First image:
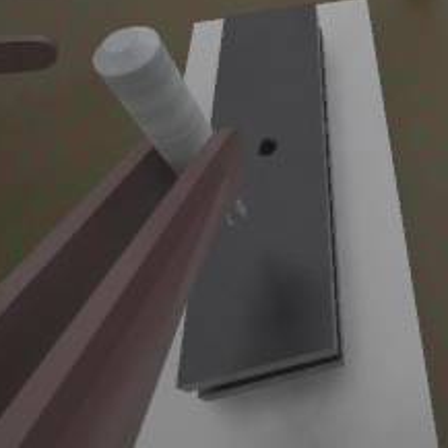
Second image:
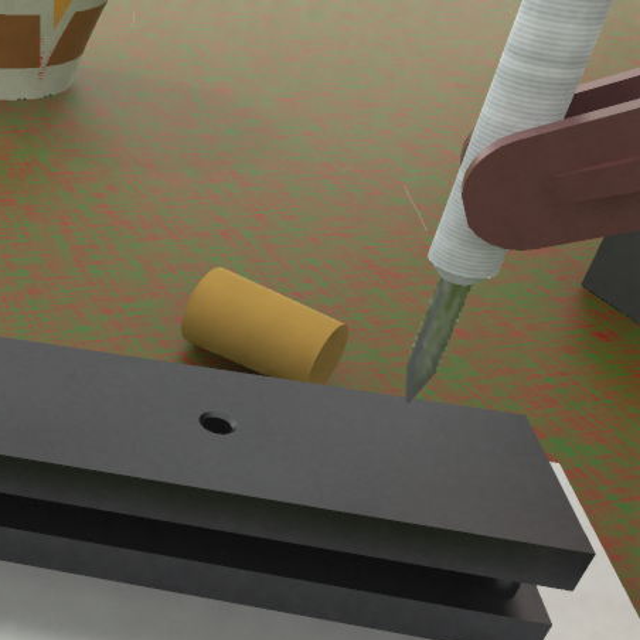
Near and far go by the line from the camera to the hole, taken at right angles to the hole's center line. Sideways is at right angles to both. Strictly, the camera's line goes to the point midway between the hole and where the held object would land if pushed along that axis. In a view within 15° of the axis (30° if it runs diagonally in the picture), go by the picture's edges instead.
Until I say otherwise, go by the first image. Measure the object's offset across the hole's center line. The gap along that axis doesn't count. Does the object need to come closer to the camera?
No.
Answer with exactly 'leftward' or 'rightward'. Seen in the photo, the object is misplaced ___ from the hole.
leftward
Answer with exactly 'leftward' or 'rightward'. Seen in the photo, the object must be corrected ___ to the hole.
rightward
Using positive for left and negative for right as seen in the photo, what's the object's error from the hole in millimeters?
+11.7 mm
